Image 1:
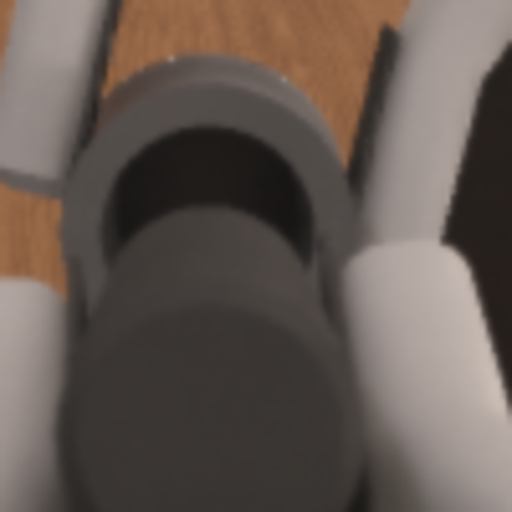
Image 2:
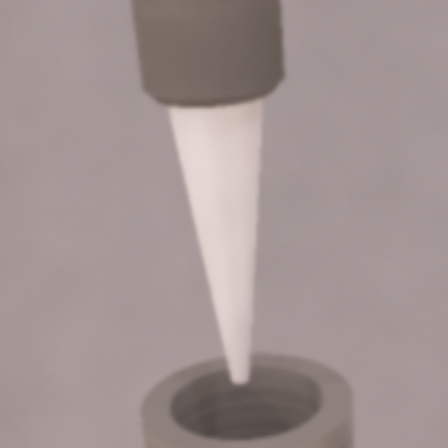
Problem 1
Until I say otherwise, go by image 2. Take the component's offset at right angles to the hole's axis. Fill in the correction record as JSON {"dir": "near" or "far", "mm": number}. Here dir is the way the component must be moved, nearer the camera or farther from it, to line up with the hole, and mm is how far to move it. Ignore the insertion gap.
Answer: {"dir": "near", "mm": 2}
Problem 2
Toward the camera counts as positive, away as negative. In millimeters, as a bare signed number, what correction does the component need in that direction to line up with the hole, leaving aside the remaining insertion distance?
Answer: 2
